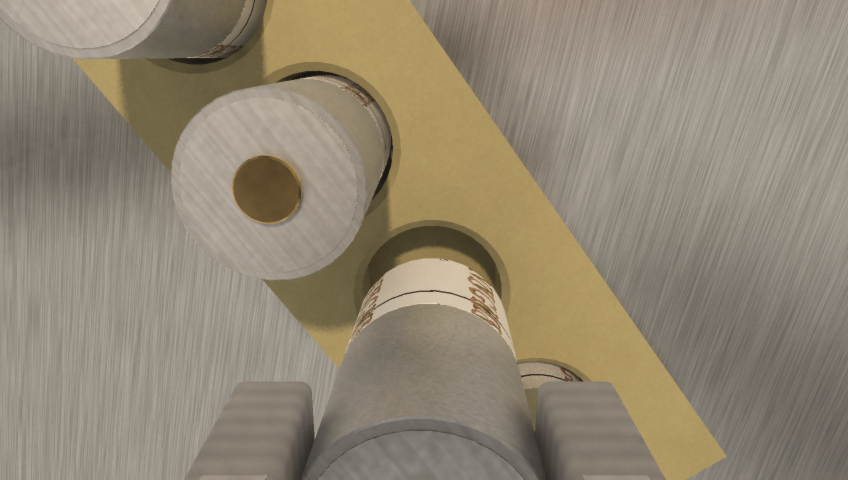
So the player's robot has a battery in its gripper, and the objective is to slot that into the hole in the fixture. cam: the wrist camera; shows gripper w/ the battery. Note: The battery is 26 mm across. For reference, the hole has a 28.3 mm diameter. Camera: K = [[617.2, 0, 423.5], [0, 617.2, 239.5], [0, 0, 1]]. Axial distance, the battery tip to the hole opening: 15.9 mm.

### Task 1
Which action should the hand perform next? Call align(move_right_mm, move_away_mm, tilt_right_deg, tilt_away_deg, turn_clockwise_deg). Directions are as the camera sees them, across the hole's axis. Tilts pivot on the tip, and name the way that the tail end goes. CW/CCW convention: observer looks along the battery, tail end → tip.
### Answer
align(-0.1, 0.3, 1, 1, 0)
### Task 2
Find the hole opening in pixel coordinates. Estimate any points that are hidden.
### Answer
x=431, y=295
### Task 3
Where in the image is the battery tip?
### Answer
x=432, y=328
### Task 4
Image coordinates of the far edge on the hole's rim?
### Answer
x=431, y=359
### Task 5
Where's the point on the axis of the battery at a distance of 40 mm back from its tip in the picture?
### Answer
x=425, y=471
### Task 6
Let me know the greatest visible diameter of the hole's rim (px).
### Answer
141 px
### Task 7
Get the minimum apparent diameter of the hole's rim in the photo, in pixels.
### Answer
131 px
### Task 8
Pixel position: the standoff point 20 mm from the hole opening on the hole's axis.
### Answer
x=431, y=339
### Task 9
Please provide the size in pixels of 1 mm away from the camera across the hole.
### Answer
4.7
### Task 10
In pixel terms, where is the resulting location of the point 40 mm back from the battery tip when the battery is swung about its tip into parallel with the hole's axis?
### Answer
x=432, y=477
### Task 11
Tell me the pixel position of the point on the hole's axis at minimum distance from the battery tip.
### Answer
x=431, y=329
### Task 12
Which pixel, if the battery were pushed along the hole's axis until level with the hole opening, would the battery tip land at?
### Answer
x=432, y=294
